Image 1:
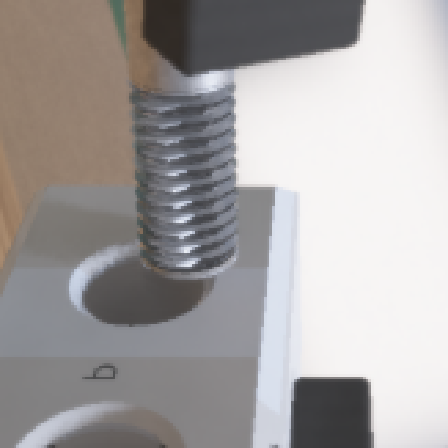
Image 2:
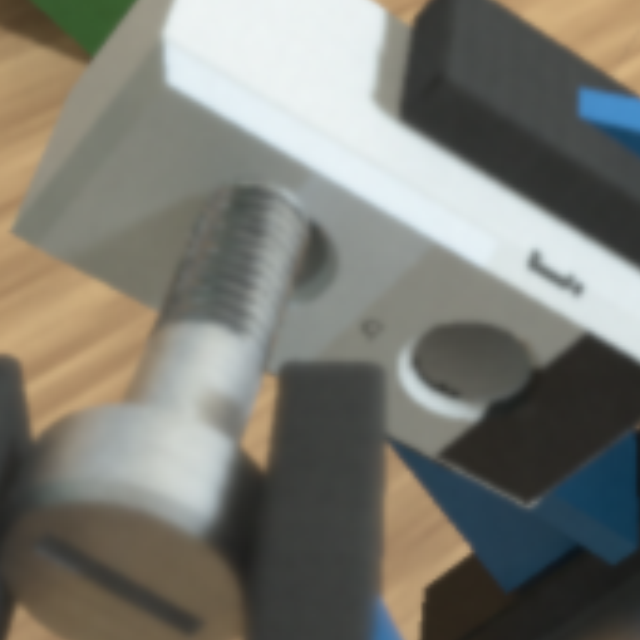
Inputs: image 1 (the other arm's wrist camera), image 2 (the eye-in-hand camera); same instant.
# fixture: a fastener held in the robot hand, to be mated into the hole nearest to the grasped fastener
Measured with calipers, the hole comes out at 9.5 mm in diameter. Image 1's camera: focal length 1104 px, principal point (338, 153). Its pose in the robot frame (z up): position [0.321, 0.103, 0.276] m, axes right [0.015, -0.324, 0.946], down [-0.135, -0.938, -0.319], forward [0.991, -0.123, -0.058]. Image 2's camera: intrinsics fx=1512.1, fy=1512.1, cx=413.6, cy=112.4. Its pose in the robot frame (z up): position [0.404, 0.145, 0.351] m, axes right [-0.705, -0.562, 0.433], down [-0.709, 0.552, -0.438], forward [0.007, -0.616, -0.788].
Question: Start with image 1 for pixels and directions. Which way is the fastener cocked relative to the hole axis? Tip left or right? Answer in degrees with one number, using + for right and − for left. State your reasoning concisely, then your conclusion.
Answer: Tip at (189, 256)
10 mm back along its center line: (184, 141)
If it were straight, that would be at (180, 147)
The difference has a component of 5.0 px right
At about 13.39 px/mm, that's 5.0 / 13.39 = 0.4 mm
Its back end leans asin(0.4 / 10) = 2° that way, so its tip points left
Answer: -2
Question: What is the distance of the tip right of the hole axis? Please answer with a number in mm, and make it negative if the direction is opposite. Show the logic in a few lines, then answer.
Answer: Tip at (189, 256), hole at (143, 279)
Gap along the axis ≈ 0.5 mm
Pushed straight in, it lands at (190, 261)
Its miss has a component of 48.8 px right
Scale that way ≈ 12.85 px/mm
Offset = 48.8 / 12.85 = 3.8 mm
Answer: 3.8
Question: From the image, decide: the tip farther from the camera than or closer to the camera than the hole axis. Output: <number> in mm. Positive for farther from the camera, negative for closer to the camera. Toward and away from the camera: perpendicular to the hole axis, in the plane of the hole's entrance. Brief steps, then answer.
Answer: Image 1: tip at (189, 256), hole at (143, 279)
Image 2: tip at (258, 219), hole at (263, 256)
Let g be the gap along the axis, d the offset away from image 1's camera, and s the offset to the right in image 1
s ≈ 3.8 mm
In image 1 it looks 1.4 mm out along the axis: 0.8 g + 0.59 d - 0.02 s = 1.4
In image 2 it looks -0.9 mm across the axis (right is positive): -0.98 d + 0.21 s = -0.9
Solving: g = 0.6 mm, d = 1.7 mm
Answer: 1.7
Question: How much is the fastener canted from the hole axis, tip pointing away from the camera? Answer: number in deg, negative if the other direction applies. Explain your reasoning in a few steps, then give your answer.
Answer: Tip at (189, 256)
10 mm back along its center line: (184, 141)
If it were straight, that would be at (180, 147)
The difference has a component of 5.9 px farther from the camera
At about 6.6 px/mm, that's 5.9 / 6.6 = 0.9 mm
Its back end leans asin(0.9 / 10) = 5° that way, so its tip points closer to the camera
Answer: -5
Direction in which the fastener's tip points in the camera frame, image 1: [-0.02, 0.91, 0.42]
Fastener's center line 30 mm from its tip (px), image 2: (134, 549)
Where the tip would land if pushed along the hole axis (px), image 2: (259, 214)
